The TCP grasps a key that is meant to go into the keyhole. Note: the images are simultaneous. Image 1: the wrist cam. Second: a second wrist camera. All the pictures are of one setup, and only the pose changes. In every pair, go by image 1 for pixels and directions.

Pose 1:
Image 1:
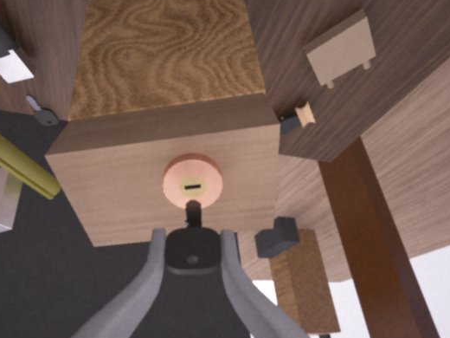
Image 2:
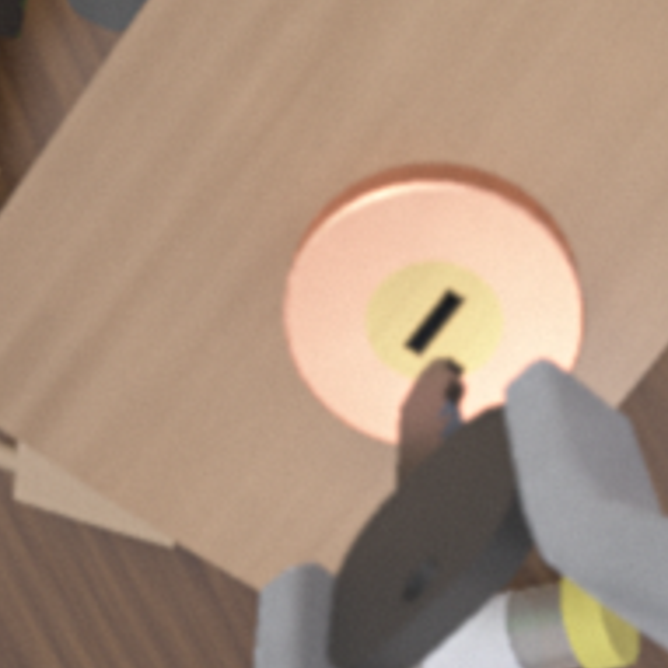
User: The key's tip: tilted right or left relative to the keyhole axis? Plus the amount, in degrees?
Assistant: 0 degrees
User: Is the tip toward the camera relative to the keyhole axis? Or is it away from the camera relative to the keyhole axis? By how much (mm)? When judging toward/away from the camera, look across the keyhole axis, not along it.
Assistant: 0.0 mm
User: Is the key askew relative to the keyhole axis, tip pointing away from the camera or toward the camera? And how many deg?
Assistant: 0 degrees
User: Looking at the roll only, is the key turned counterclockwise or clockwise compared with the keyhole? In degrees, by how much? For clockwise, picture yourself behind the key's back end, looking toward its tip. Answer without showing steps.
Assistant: clockwise, 5 degrees
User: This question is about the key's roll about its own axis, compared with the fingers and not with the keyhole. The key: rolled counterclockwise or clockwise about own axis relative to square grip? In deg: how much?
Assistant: counterclockwise, 4 degrees

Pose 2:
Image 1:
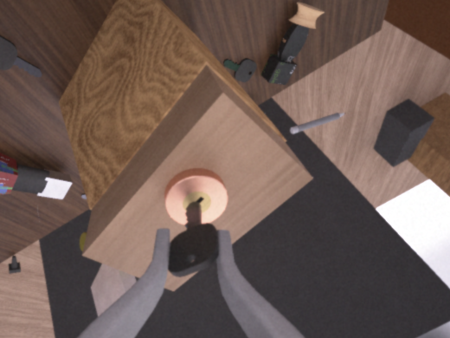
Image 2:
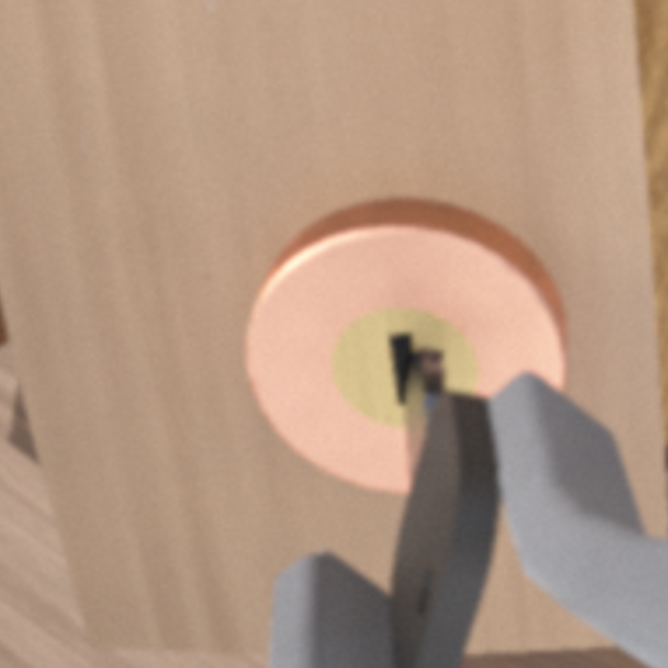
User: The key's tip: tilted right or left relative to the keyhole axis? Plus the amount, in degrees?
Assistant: right, 7 degrees
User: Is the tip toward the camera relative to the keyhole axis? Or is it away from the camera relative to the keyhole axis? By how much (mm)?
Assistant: toward, 0.8 mm
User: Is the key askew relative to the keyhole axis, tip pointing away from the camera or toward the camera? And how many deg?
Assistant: away, 4 degrees
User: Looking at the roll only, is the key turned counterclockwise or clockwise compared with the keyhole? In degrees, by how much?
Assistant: clockwise, 19 degrees
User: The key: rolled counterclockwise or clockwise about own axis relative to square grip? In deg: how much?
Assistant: counterclockwise, 31 degrees

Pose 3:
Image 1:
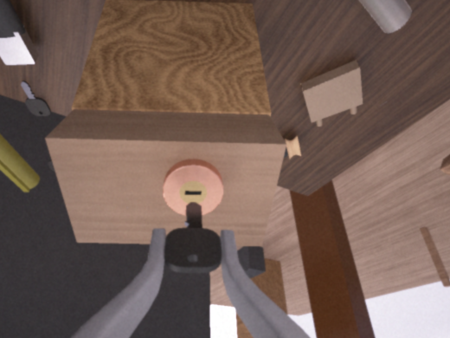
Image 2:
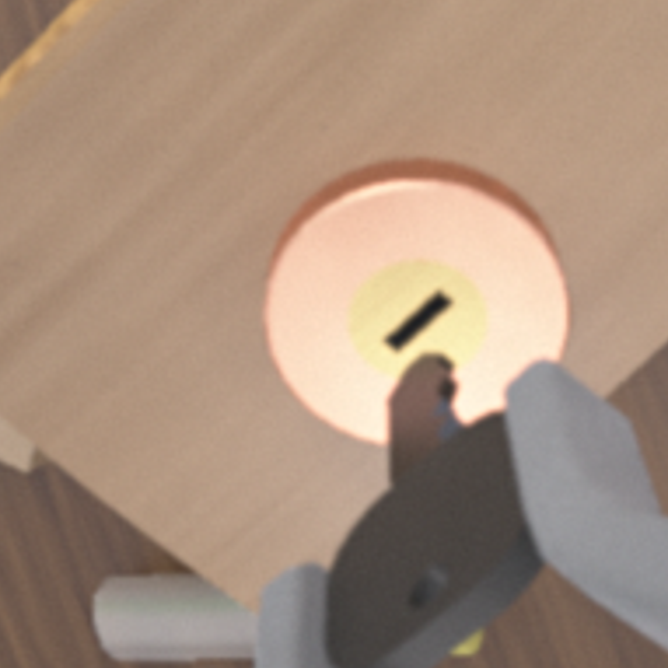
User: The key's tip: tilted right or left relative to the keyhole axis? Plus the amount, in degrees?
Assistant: 0 degrees
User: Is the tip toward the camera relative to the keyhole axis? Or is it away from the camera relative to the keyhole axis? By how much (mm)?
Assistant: 0.0 mm
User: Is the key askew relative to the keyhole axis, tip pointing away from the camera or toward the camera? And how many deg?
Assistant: 0 degrees
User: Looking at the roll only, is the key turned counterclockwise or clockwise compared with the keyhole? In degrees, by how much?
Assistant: 0 degrees
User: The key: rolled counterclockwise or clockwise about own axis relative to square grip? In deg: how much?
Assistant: 0 degrees
